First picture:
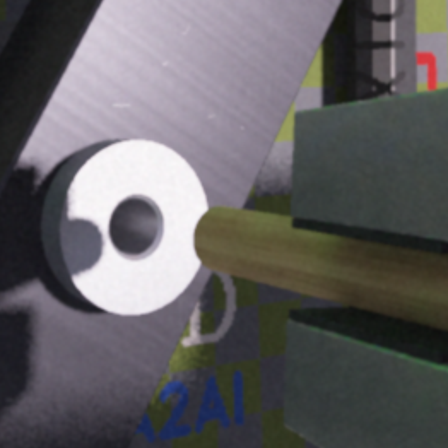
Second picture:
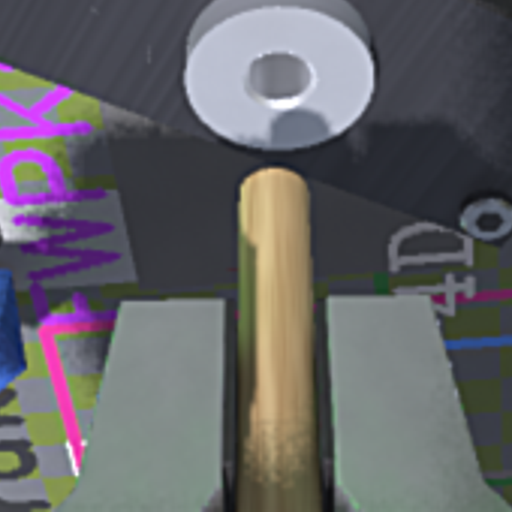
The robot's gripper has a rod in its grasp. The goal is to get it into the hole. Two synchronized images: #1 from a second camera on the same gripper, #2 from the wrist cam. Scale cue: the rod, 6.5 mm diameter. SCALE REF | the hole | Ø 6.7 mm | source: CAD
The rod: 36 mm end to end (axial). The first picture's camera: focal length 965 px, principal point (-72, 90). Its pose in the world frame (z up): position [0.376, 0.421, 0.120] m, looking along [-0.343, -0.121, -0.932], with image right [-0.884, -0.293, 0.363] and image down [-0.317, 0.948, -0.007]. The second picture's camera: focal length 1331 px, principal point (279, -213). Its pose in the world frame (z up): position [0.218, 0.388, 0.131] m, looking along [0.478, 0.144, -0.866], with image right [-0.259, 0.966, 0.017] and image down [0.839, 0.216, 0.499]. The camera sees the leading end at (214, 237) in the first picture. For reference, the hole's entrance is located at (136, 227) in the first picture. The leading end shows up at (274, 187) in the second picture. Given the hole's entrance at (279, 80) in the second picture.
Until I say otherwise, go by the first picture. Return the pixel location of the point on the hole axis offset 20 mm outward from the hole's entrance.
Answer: (254, 253)
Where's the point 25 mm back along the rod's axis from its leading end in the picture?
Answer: (421, 280)
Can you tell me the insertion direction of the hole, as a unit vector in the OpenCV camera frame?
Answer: [-0.36, 0.01, 0.93]
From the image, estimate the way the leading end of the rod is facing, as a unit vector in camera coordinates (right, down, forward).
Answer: [-0.36, 0.01, 0.93]
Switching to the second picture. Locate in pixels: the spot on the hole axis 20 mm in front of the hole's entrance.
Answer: (283, 229)
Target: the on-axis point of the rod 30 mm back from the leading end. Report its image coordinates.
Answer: (278, 482)
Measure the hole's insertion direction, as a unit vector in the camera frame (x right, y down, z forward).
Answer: [-0.02, -0.50, 0.87]
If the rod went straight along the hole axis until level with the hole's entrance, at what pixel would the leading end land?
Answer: (272, 83)
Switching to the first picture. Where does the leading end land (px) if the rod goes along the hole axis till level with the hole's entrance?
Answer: (133, 220)
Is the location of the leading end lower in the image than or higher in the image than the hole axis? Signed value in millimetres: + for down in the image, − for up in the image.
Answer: -0.7
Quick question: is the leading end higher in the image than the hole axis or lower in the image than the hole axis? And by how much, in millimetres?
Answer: Higher, 0.7 mm
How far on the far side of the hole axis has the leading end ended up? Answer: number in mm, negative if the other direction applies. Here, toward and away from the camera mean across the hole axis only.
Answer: -0.5
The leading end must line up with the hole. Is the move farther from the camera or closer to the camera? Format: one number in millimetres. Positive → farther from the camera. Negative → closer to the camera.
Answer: 0.5
